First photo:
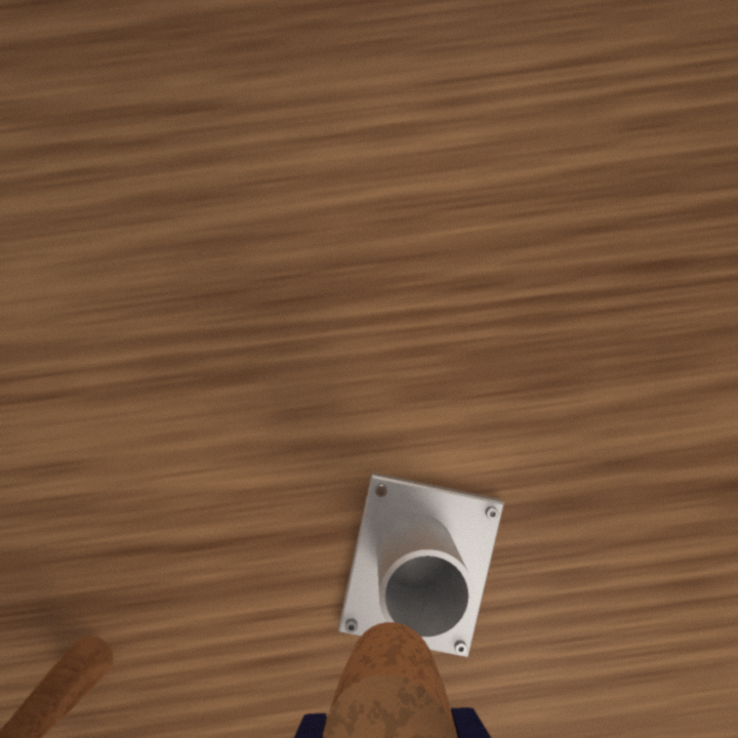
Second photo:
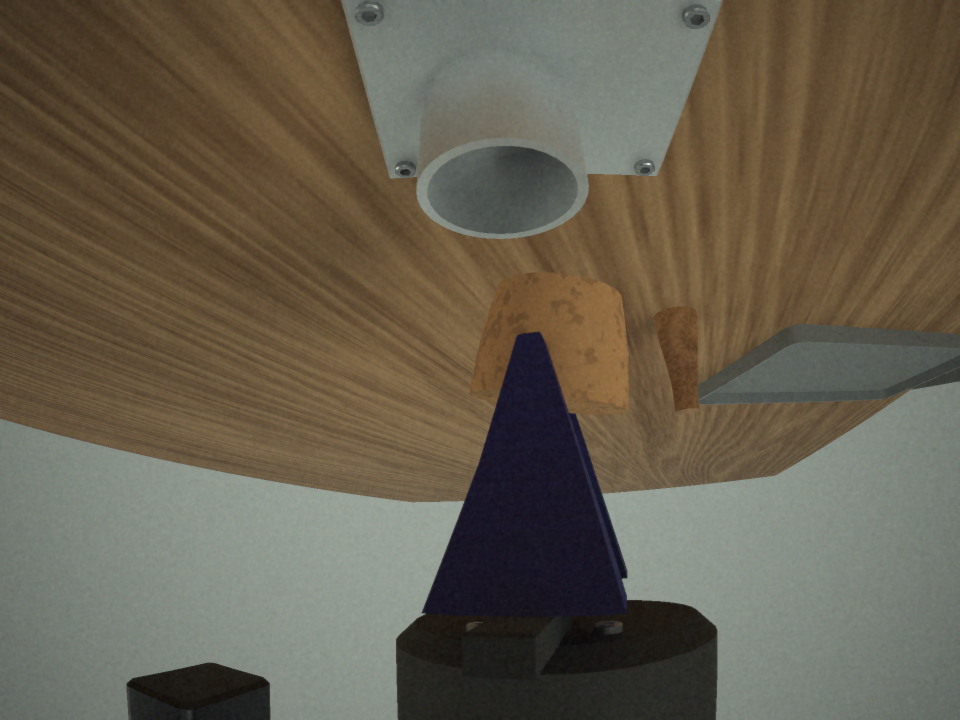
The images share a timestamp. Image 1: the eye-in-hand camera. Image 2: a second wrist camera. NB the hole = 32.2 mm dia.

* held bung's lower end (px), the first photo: (392, 668)
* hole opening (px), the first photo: (427, 596)
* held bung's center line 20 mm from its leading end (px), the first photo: (390, 734)
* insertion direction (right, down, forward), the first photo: [-0.01, -0.04, 1.00]
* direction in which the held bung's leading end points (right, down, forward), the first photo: [0.10, 0.14, 0.99]
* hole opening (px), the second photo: (502, 194)
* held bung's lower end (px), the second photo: (559, 294)
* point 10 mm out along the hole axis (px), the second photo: (504, 233)
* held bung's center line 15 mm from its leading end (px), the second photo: (552, 360)
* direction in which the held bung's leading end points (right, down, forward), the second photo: [0.13, -0.98, 0.17]
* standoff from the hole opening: 18.1 mm
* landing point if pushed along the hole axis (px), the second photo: (554, 225)
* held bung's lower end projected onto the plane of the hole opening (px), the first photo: (388, 620)
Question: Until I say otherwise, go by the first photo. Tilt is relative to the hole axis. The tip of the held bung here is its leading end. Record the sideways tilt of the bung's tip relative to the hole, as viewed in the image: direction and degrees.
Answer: Right, 5°
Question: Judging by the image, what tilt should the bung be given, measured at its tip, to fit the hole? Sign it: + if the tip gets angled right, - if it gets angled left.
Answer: -5°
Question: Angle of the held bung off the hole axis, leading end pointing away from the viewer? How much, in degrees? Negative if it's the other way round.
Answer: 11
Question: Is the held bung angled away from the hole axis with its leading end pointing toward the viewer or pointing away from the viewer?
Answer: away
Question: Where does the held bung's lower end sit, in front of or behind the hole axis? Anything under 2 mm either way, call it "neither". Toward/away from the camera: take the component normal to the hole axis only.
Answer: behind
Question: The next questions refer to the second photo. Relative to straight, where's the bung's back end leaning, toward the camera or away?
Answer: It's leaning away from the camera.
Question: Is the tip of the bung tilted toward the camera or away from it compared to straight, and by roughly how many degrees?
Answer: Toward the camera, 8°
